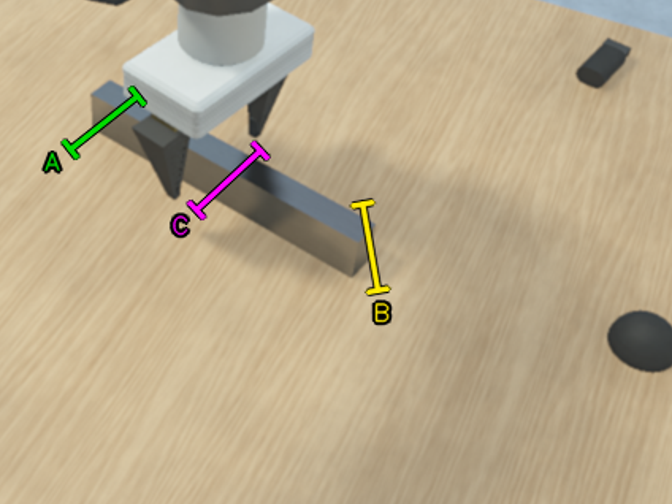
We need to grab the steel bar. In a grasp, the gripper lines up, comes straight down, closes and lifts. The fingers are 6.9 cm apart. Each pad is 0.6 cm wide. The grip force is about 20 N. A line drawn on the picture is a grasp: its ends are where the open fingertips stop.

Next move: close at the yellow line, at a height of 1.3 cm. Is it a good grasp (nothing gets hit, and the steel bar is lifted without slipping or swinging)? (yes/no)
no
